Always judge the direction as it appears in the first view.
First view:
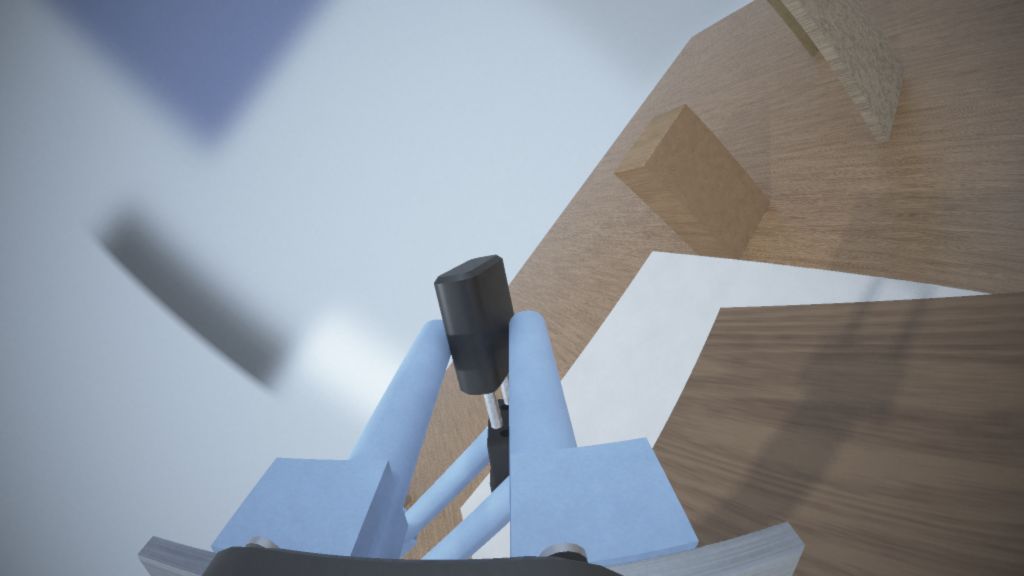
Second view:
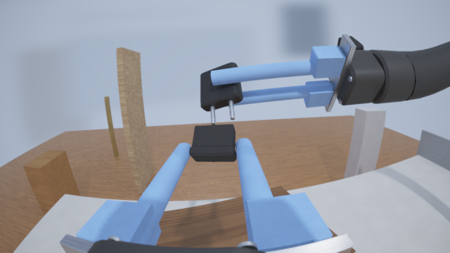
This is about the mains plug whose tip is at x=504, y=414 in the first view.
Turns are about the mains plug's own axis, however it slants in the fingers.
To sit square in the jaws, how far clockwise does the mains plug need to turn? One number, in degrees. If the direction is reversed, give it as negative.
-14
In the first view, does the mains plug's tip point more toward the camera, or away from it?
away
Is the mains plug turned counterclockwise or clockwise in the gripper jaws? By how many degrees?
clockwise, 14°
